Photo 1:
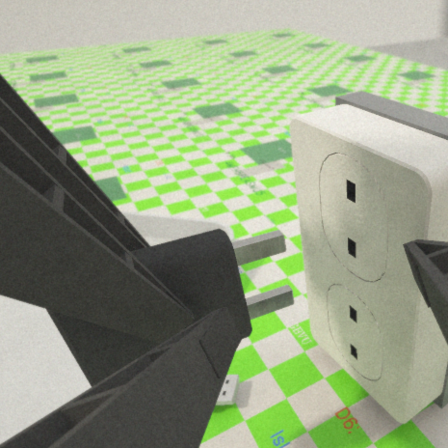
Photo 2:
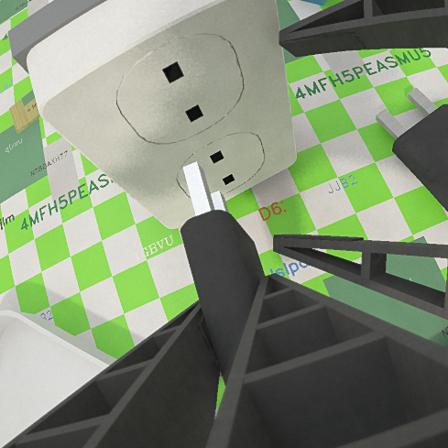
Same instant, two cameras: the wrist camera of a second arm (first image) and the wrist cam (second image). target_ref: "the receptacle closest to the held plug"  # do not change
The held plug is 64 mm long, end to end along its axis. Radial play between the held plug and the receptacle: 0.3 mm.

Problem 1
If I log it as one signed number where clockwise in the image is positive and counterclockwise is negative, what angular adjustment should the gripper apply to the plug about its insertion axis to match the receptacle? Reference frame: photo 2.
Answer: 3°
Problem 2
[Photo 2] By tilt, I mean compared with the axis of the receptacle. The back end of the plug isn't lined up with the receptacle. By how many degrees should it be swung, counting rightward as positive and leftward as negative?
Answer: +11°
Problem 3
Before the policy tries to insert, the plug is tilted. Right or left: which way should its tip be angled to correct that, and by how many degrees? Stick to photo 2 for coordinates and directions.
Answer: Left, 11 degrees
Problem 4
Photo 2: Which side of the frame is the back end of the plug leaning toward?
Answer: Left
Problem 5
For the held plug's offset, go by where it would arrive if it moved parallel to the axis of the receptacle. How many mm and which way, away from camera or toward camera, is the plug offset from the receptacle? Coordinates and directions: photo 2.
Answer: 13.2 mm away from the camera.
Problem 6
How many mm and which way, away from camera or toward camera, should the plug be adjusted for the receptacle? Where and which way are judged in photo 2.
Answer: 13.2 mm toward the camera.
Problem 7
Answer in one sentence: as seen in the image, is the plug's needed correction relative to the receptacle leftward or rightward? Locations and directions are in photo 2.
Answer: Its needed correction is rightward.
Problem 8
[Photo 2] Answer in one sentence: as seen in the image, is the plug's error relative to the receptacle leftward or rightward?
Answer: Its error is leftward.
